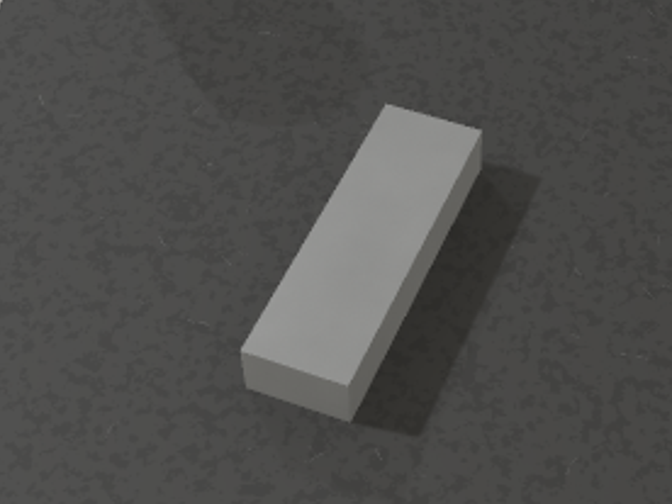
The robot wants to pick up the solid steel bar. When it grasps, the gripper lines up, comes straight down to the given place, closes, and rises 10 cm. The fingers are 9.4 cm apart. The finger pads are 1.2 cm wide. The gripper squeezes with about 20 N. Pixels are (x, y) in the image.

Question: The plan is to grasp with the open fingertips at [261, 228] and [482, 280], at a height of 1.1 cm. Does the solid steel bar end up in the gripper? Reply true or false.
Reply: true
